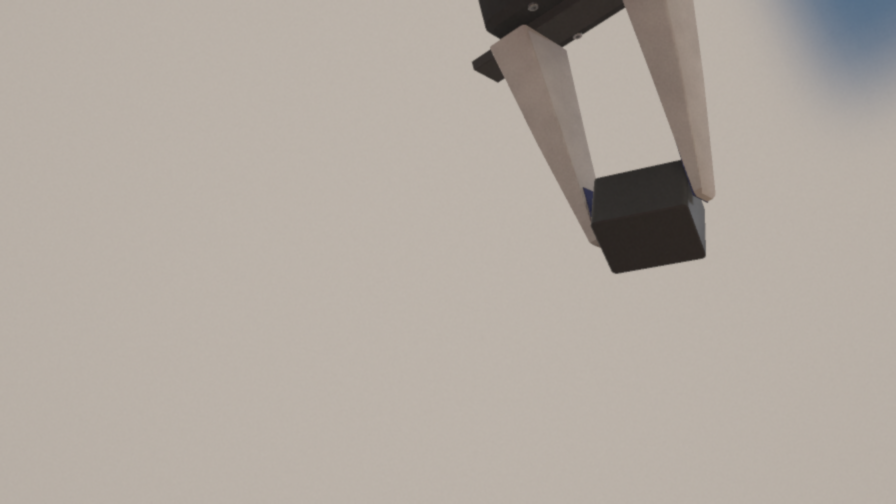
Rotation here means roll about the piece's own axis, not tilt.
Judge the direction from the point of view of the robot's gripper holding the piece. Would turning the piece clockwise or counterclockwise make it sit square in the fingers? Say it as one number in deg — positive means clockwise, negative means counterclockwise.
+18

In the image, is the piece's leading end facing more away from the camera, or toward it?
Toward
